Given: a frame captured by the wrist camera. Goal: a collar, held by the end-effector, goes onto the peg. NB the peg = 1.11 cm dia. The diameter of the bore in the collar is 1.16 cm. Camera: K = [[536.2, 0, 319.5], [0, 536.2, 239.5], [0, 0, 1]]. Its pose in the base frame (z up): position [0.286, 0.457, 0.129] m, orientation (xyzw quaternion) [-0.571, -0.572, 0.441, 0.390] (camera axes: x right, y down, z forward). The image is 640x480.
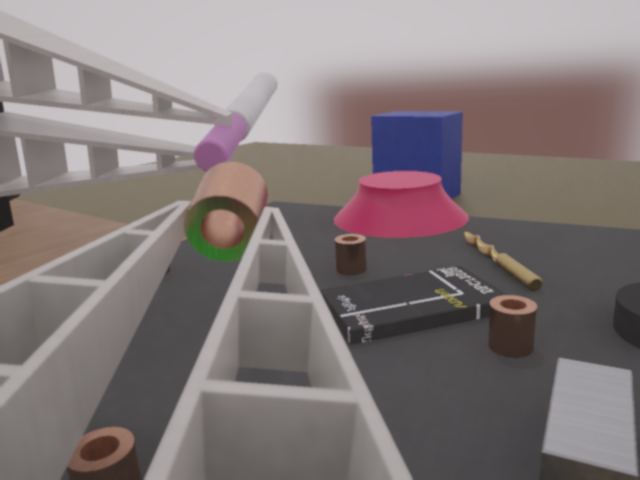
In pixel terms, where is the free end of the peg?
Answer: (209, 157)

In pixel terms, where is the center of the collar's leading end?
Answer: (234, 192)

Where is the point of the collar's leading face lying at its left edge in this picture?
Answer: (200, 192)

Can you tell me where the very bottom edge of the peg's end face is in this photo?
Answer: (211, 171)

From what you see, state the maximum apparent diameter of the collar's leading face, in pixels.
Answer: 69 px

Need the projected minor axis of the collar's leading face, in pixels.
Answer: 59 px

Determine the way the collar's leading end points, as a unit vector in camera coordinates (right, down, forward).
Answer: [0.00, -0.52, 0.86]

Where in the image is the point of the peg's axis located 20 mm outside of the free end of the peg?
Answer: (194, 176)

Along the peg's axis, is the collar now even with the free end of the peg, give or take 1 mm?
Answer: no

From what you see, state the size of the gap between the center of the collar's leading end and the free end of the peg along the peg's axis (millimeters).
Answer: 19.9 mm

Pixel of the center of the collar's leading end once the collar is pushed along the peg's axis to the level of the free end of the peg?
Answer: (245, 171)

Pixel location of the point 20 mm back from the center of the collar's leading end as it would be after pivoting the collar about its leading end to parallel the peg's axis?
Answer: (220, 219)

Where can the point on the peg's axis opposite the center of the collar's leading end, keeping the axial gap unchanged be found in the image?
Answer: (194, 176)

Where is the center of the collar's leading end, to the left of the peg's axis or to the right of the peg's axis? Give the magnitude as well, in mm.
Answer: right, 11.2 mm

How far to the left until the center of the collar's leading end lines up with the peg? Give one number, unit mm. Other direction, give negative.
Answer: 11.2

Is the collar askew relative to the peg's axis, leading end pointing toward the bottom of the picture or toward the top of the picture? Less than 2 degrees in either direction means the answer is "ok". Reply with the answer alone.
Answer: up

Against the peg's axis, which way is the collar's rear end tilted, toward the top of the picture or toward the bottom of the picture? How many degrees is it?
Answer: down, 6 degrees

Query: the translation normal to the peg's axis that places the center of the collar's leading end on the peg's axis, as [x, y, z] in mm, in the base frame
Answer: [0.7, -10.9, 5.4]

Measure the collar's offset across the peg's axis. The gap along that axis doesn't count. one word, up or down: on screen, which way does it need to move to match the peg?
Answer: up

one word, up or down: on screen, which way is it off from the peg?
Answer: down

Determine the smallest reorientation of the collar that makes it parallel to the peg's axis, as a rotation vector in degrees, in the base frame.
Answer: [0, -6, -2]

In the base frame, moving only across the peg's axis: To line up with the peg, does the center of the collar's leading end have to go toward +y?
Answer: no

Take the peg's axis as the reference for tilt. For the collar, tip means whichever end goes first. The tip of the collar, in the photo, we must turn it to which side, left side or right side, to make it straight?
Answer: right

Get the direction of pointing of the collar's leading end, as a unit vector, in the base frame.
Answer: [-0.97, -0.03, 0.23]
